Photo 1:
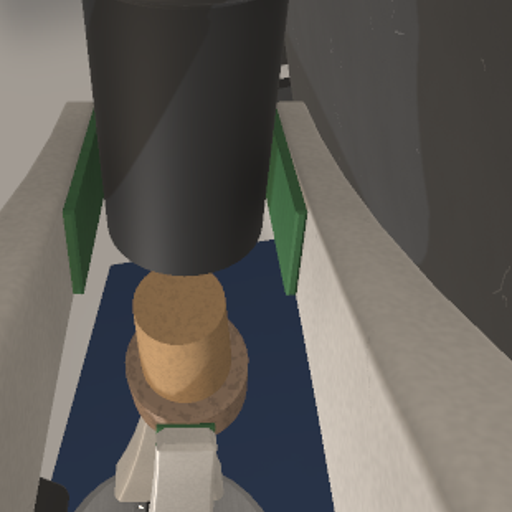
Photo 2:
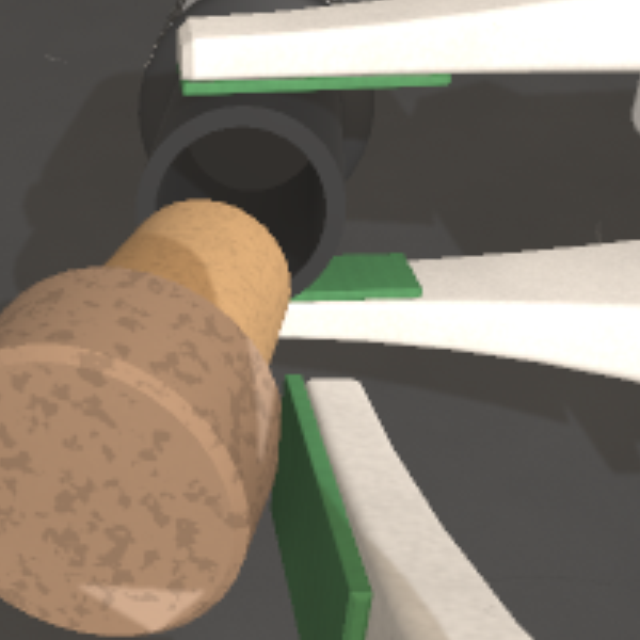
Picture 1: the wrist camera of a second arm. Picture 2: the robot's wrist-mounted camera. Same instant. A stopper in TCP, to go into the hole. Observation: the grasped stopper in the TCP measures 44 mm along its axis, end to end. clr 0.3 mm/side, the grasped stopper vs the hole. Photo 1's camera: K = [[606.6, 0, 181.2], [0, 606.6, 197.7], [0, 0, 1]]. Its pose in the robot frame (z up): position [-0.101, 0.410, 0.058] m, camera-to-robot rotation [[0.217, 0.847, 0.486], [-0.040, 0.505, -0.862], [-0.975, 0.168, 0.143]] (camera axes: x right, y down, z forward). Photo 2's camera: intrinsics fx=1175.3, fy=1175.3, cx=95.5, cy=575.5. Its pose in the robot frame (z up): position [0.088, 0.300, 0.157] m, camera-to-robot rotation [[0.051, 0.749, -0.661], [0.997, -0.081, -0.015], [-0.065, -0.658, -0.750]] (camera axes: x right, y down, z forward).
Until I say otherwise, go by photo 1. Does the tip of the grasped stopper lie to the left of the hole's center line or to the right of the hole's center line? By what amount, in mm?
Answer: left, 1.2 mm

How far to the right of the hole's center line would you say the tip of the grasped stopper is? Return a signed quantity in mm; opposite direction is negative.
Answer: -1.2

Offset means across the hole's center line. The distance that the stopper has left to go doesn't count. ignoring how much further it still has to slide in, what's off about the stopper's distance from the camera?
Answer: it's too far

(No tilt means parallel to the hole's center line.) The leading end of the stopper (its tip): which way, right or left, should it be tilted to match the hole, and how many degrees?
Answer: Right, 3°

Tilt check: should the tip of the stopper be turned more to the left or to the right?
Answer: right

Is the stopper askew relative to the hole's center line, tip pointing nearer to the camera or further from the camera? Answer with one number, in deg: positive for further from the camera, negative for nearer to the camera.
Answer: -10

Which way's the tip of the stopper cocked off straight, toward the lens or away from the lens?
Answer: Toward
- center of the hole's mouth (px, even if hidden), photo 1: (184, 218)
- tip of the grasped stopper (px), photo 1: (178, 301)
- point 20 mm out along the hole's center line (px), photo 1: (184, 292)
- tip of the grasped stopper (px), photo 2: (205, 283)
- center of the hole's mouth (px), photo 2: (239, 214)
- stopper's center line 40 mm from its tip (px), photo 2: (87, 483)
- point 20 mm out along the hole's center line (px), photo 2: (230, 274)
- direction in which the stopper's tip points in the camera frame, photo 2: [0.32, -0.61, 0.72]
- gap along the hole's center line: 25.8 mm
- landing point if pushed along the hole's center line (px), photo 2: (220, 205)
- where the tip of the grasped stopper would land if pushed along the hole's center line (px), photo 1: (178, 208)

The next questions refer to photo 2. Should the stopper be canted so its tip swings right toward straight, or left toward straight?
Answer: Left

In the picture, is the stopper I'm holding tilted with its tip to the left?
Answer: No

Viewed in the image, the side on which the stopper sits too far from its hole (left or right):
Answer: Left

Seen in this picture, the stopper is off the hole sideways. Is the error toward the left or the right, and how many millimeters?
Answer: Toward the left, 2.6 mm
